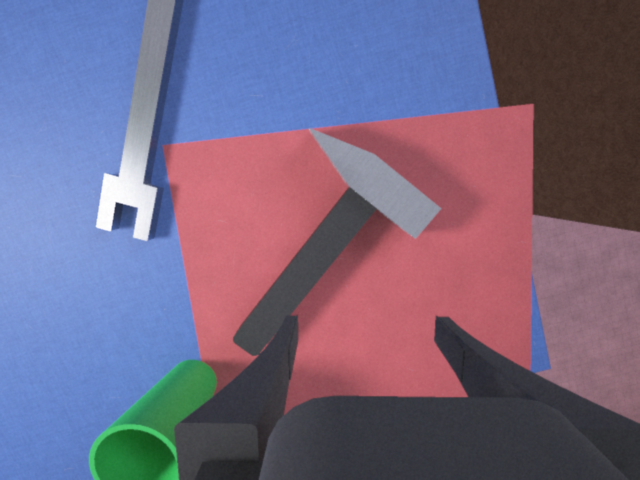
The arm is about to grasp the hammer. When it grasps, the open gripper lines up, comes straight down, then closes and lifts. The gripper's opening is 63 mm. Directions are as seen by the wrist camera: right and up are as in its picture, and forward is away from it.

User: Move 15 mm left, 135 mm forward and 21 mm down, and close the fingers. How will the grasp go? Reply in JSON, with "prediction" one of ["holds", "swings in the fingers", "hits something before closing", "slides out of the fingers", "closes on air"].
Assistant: {"prediction": "hits something before closing"}
